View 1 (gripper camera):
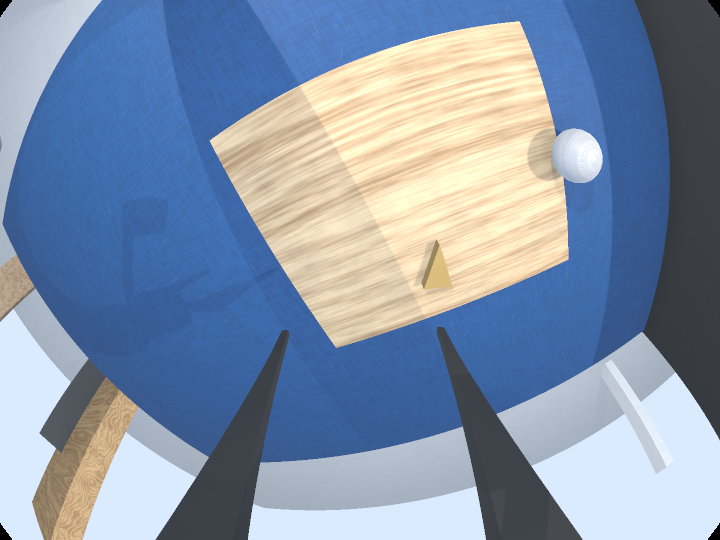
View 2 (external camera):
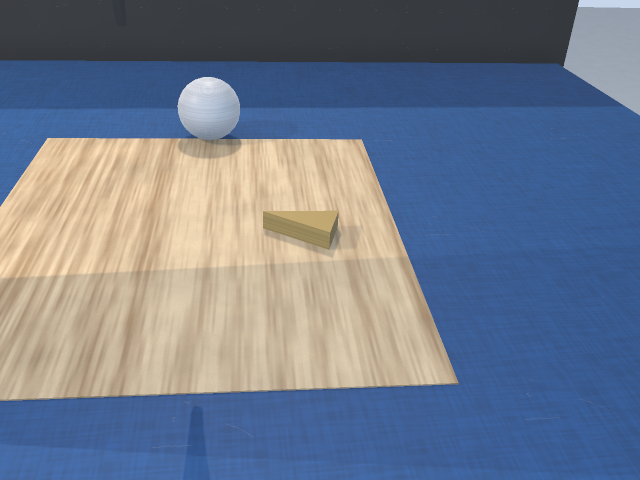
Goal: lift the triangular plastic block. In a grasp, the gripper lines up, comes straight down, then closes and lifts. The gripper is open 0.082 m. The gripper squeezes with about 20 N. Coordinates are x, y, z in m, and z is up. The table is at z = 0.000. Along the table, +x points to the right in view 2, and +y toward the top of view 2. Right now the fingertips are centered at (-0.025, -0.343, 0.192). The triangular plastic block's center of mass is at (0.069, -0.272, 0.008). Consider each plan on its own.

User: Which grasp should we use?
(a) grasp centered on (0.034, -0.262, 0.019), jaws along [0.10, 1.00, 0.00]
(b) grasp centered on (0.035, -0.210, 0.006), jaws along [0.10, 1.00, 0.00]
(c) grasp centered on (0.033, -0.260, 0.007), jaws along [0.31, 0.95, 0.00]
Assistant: (c)
